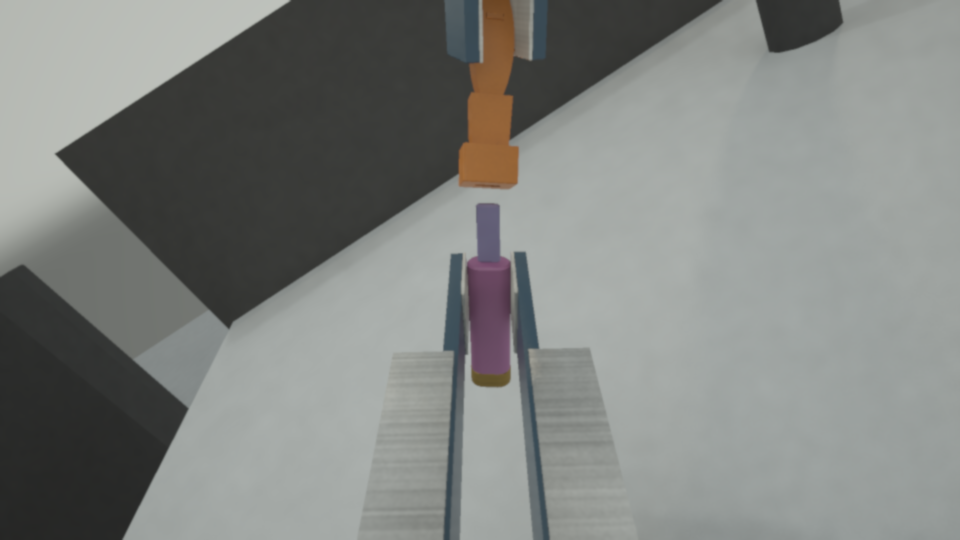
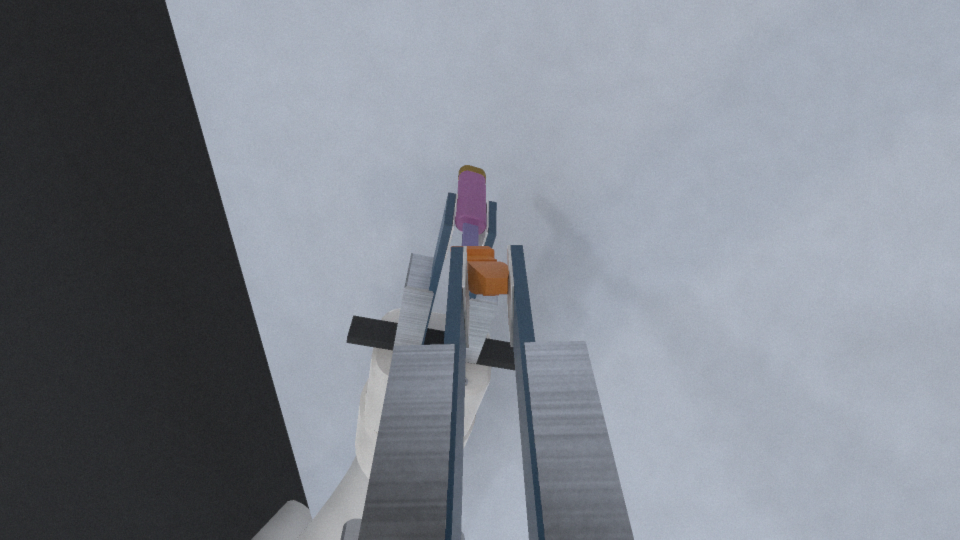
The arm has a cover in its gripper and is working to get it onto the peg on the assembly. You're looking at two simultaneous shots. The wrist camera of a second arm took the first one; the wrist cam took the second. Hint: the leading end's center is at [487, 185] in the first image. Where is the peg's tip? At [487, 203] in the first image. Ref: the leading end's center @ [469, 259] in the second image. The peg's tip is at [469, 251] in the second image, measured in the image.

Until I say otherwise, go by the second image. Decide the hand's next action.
Tilt the cover's tail end 8° left and 29° away from the camera, pivoting on its leading end. Turn it 14° clockwise, as seen from its tail end. Then guide it straight on.
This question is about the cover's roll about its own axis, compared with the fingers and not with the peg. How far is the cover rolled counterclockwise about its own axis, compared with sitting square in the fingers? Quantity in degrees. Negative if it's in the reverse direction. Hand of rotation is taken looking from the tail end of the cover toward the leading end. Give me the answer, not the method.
-3
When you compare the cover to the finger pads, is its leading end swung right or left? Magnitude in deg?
10° left
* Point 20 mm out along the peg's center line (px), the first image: [486, 130]
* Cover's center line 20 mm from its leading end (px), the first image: [489, 111]
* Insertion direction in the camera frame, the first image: [0.02, 0.86, 0.50]
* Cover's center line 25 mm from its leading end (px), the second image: [480, 270]
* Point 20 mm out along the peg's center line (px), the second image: [468, 285]
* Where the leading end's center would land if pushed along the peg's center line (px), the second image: [470, 251]
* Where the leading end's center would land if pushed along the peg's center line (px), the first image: [487, 203]
